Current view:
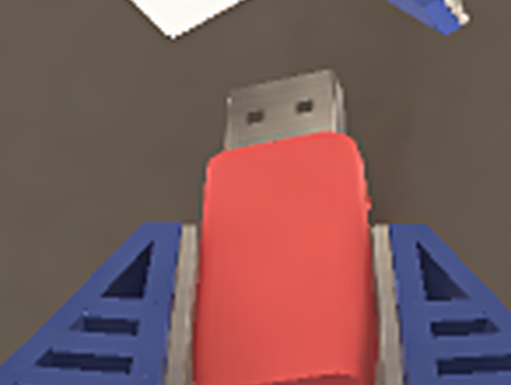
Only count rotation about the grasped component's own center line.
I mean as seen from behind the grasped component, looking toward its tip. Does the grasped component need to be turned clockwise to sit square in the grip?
yes

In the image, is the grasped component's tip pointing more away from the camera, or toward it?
away
